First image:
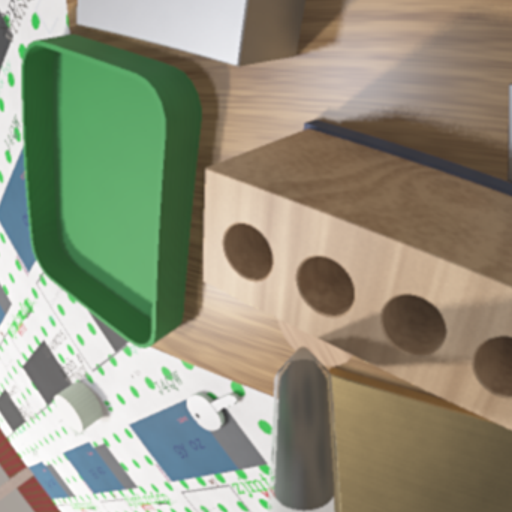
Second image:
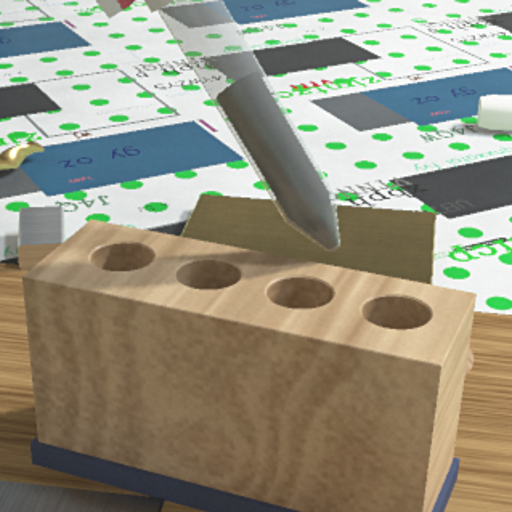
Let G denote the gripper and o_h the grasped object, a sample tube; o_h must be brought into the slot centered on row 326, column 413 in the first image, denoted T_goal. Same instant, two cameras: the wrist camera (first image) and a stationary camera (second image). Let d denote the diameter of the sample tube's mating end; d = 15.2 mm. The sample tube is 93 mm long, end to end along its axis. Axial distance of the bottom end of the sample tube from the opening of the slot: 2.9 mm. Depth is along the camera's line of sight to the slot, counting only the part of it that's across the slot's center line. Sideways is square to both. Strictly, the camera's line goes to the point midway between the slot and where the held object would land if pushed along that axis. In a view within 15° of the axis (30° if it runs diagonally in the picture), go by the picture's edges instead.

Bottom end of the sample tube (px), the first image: (303,351)
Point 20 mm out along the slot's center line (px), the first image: (378,369)
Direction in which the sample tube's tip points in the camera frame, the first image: [0.00, -0.46, 0.89]
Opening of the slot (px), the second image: (208,273)
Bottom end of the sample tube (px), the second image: (334,248)
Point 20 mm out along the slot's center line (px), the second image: (208,204)
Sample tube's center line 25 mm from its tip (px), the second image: (288,171)
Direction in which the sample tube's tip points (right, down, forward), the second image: [0.52, 0.78, 0.35]
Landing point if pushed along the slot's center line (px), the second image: (333,257)
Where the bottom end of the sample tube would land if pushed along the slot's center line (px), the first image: (308,346)

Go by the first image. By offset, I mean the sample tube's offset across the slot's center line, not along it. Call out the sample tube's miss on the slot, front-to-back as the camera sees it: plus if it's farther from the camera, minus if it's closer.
+31 mm

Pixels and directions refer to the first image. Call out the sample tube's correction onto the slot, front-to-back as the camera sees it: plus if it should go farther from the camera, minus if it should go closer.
-31 mm

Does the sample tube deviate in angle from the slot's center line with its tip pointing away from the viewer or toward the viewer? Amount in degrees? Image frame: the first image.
19° away

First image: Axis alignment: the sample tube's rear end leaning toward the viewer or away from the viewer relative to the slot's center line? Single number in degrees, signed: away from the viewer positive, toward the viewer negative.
-19

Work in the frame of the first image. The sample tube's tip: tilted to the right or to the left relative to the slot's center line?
Left

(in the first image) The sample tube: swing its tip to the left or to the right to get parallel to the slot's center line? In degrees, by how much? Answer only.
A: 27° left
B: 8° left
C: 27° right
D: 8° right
C
